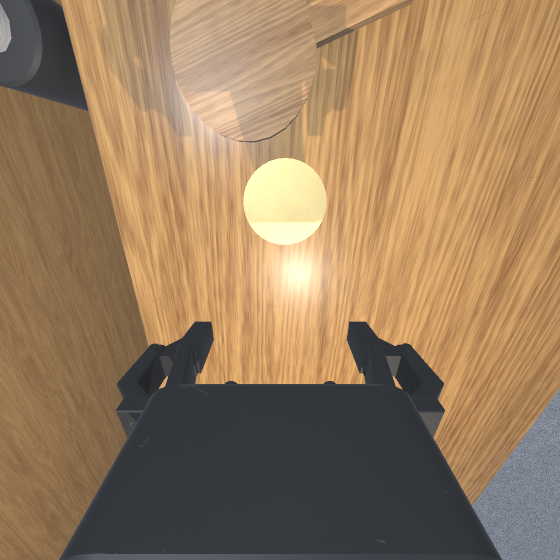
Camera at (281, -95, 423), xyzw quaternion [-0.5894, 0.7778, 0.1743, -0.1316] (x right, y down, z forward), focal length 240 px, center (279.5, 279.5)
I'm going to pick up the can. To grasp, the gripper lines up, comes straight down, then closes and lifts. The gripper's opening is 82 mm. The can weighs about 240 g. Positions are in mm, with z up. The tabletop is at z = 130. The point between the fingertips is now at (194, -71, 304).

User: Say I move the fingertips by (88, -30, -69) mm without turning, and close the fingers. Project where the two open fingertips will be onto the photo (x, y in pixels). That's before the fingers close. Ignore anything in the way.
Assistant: (228, 162) and (345, 162)

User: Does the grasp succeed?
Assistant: No.

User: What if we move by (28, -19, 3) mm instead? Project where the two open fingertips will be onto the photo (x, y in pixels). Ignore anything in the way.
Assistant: (224, 286) and (376, 286)

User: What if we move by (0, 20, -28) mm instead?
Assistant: (197, 312) and (310, 312)
